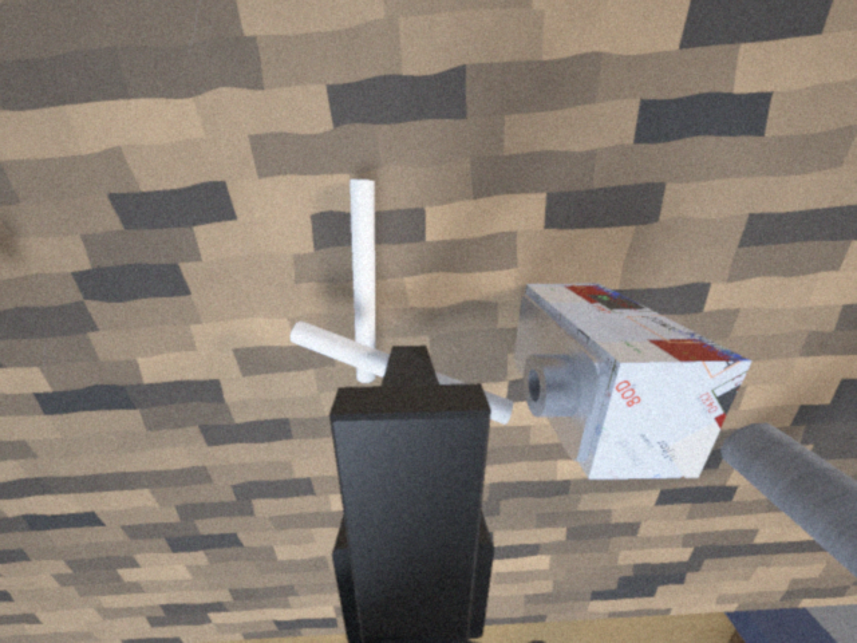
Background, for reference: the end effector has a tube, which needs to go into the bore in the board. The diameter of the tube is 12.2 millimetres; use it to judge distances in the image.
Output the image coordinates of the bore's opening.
(533, 385)
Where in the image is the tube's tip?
(508, 412)
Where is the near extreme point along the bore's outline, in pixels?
(539, 384)
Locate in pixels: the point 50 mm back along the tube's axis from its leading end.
(415, 376)
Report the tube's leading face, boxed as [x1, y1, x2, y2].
[503, 400, 513, 424]
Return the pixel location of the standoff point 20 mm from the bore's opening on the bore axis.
(486, 385)
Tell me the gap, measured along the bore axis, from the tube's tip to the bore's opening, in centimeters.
0.39 cm
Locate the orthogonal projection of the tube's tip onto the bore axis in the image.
(524, 385)
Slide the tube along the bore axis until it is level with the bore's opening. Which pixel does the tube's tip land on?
(516, 412)
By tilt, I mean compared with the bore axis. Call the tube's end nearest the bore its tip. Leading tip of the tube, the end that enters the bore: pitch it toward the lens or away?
Away
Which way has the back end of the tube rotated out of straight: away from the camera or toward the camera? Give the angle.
Away from the camera, 2°
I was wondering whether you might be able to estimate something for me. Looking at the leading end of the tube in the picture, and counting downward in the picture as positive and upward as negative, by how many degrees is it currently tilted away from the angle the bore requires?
+22°
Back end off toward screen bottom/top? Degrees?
Toward screen top, 22°
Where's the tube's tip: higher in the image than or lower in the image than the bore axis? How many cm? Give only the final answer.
lower, 1.20 cm
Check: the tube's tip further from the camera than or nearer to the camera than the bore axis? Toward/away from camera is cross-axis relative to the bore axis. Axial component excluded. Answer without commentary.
further
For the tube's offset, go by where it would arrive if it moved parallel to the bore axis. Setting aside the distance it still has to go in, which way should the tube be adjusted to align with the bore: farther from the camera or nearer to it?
Nearer
